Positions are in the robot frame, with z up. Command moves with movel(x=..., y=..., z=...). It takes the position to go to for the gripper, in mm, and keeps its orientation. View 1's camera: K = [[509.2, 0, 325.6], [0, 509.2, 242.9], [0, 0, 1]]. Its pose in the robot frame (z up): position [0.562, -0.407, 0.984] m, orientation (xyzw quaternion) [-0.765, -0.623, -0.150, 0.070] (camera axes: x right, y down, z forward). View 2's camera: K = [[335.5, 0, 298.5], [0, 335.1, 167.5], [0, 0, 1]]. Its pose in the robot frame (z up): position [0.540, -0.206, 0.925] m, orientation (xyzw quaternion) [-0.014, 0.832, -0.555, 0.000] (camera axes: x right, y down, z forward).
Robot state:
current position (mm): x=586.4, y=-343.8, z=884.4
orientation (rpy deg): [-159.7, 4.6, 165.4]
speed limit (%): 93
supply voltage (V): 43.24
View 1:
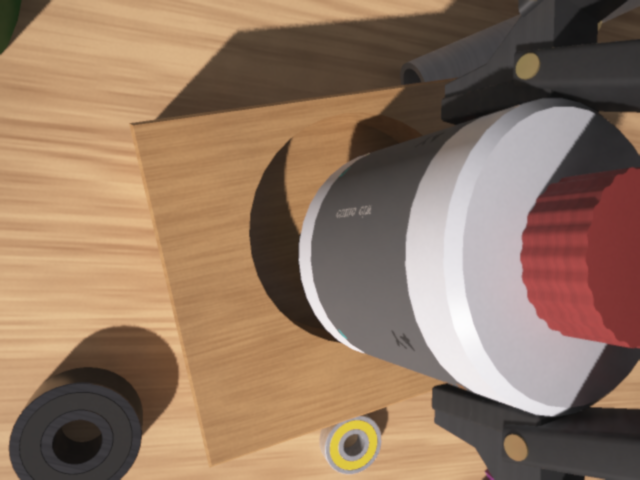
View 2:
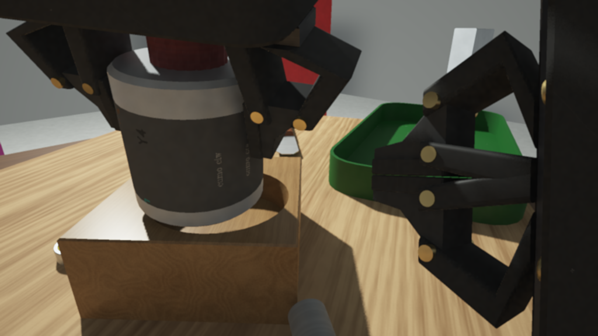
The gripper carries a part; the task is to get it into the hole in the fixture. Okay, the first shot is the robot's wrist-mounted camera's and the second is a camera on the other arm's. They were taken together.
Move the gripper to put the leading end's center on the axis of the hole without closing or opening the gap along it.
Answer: movel(x=579.0, y=-347.9, z=884.4)
